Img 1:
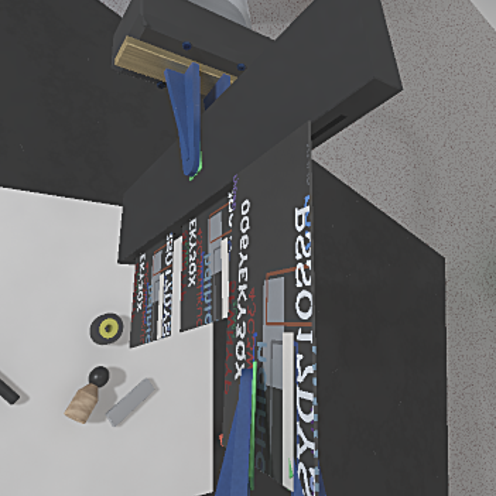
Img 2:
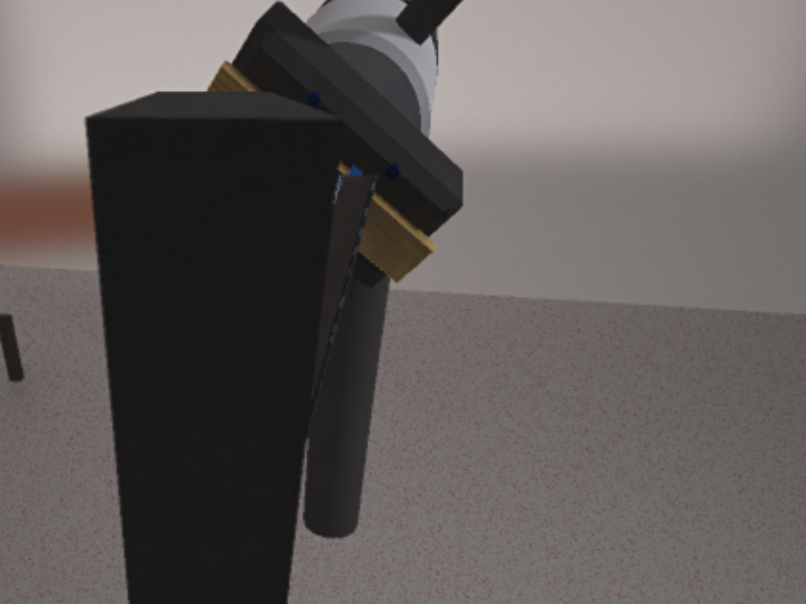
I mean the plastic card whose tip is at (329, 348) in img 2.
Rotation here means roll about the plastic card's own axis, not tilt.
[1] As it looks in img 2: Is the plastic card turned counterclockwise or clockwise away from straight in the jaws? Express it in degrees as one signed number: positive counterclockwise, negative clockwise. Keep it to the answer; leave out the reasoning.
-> +26
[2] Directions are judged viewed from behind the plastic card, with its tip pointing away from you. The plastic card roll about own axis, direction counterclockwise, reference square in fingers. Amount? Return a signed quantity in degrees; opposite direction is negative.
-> -26
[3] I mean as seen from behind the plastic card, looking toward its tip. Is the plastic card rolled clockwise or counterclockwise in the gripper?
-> clockwise
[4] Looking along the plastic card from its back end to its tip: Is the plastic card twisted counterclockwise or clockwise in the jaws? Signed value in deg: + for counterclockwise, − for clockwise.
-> -26
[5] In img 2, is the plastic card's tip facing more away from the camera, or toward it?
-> toward
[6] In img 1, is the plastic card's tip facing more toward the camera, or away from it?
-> away
